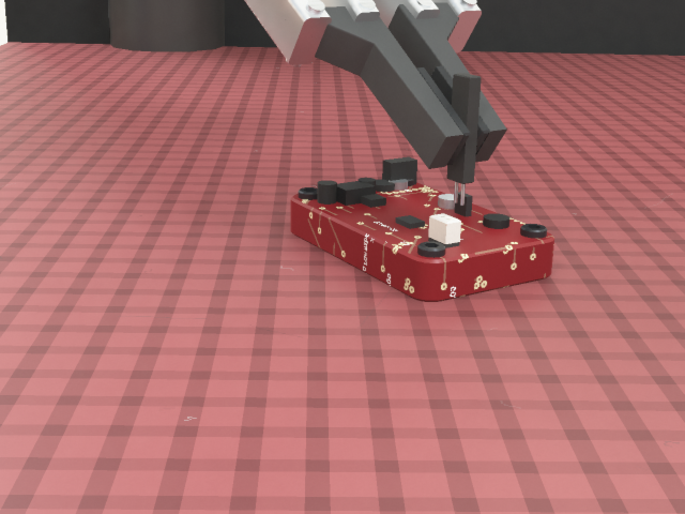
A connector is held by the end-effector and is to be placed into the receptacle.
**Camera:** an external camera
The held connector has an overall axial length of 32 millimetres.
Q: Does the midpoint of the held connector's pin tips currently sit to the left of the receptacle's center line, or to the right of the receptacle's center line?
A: Right

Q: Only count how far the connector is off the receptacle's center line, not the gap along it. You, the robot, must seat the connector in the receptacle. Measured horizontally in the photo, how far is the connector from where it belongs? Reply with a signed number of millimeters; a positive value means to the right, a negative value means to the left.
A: +3.1 mm

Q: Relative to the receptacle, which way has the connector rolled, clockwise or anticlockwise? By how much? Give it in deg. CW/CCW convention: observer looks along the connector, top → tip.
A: Hard to tell from this view: probably between 8° clockwise and 27° anticlockwise. I'd look again from closer, or from another side.
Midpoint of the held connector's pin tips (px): x=458, y=203
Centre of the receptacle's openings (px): x=445, y=217
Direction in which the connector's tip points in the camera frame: [-0.03, 0.95, 0.31]
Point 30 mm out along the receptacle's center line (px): x=452, y=96
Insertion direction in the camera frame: [-0.02, 0.95, 0.32]

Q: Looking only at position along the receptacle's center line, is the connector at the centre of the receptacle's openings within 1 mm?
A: No
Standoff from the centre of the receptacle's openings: 3.7 mm
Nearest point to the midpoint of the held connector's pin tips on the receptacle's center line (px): x=446, y=203
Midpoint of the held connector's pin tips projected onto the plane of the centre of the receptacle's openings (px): x=457, y=218
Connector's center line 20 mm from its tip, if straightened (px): x=463, y=123
